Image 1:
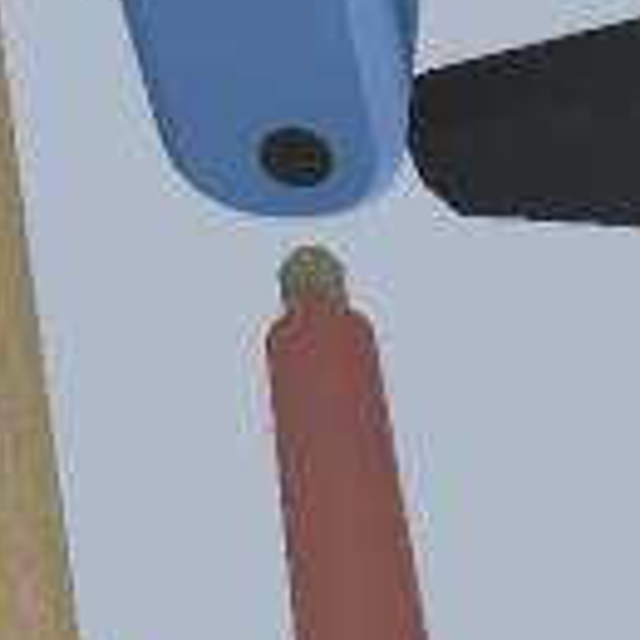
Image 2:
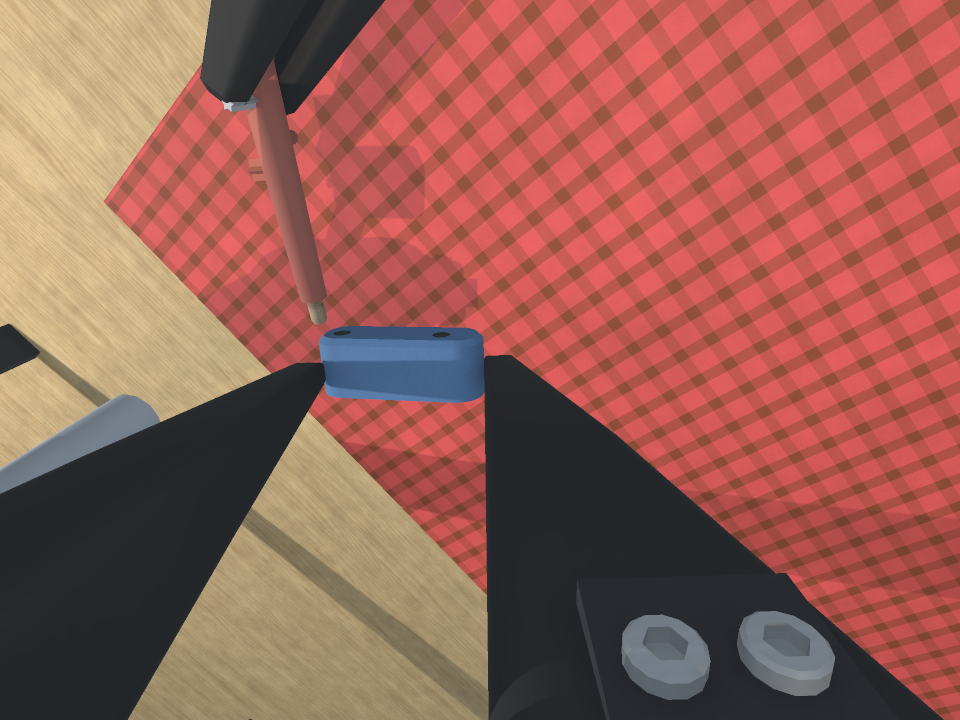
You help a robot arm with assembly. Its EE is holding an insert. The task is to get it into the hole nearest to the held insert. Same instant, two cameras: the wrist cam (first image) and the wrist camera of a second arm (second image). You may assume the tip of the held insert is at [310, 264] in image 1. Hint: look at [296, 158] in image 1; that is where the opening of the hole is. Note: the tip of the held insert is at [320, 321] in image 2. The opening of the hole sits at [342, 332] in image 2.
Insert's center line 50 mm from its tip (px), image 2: [267, 118]
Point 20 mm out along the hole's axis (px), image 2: [332, 257]
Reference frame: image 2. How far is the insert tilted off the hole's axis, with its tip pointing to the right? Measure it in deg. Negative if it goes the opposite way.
6
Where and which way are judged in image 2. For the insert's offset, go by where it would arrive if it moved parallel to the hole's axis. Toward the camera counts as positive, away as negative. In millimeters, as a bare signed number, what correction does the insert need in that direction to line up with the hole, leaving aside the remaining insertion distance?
2.7
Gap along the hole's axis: 3.0 mm
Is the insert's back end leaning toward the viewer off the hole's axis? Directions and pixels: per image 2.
Yes
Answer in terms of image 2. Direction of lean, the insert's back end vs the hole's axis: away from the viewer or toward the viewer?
Toward
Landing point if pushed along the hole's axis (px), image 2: [321, 332]
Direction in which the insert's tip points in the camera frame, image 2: [0.09, 0.87, 0.49]
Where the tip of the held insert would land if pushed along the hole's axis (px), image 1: [315, 231]
